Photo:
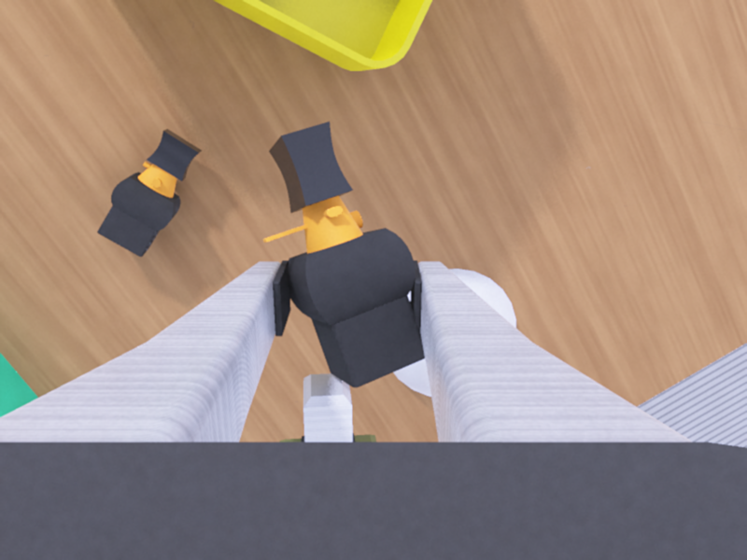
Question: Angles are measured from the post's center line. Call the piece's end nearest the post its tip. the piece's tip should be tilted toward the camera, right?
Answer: no
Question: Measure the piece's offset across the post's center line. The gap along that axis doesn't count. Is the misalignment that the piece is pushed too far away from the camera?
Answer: No
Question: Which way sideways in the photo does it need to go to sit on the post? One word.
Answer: left
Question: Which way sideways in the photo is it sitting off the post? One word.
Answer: right
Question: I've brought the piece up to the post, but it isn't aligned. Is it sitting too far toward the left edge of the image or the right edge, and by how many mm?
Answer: The right edge, 12.1 mm
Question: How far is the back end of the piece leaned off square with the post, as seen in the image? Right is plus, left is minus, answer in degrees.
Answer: -18°
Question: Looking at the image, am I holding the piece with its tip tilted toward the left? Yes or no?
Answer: No
